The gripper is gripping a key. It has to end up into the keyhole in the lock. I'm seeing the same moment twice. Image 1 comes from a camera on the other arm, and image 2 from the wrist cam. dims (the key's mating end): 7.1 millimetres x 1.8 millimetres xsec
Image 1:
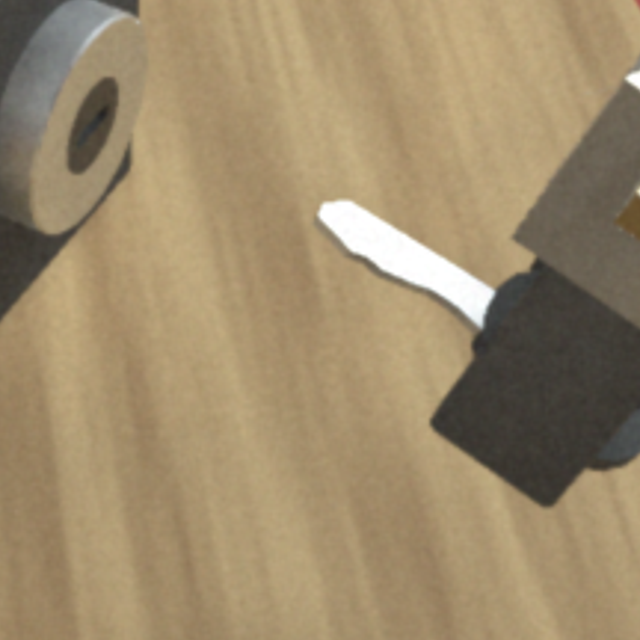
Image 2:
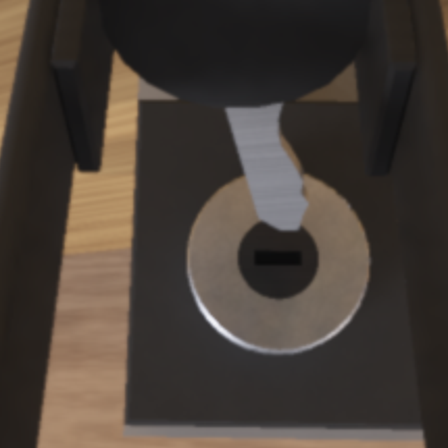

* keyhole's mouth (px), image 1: (92, 125)
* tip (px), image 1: (318, 214)
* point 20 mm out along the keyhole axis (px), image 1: (235, 181)
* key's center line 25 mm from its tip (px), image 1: (490, 319)
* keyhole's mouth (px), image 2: (278, 257)
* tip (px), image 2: (290, 224)
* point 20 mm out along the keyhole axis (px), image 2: (285, 238)
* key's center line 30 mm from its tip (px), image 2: (246, 57)
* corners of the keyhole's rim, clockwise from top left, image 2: (254, 250), (301, 250), (302, 265), (254, 264)
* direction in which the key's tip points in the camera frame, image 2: [0.21, 0.70, 0.69]
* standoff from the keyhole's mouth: 31.4 mm
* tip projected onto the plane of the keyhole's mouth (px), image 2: (278, 257)
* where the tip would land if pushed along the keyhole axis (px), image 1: (92, 125)
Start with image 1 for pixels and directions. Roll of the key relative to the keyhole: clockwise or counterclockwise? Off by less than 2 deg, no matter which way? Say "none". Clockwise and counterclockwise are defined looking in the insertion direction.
none
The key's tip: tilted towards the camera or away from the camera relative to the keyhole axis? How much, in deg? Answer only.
towards, 27 deg
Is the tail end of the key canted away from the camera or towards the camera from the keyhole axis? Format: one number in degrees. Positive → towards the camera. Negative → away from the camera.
-27
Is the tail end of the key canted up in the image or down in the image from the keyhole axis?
down
